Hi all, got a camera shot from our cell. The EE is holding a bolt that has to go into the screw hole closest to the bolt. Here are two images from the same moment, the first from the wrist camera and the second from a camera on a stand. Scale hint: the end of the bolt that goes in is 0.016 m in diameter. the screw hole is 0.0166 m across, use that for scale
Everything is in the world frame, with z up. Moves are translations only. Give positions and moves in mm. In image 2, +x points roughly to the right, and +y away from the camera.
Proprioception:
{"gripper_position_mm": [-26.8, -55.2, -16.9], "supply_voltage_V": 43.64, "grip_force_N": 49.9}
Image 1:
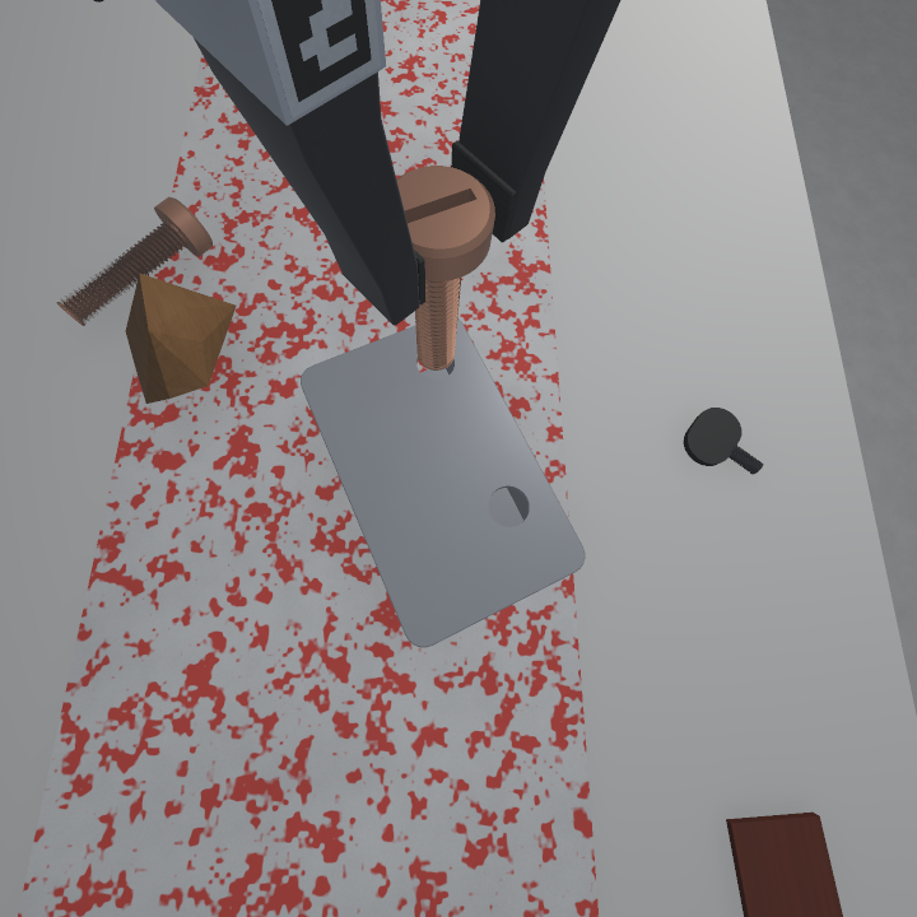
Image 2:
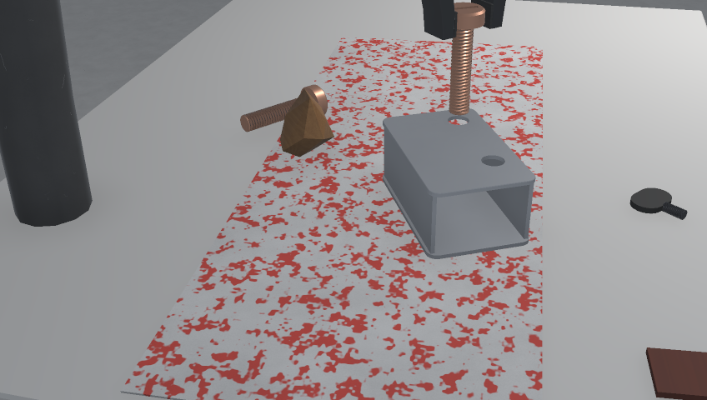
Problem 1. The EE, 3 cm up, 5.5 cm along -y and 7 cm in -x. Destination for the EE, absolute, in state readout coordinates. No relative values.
[-96.8, -110.2, 13.1]
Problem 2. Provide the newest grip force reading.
49.9 N
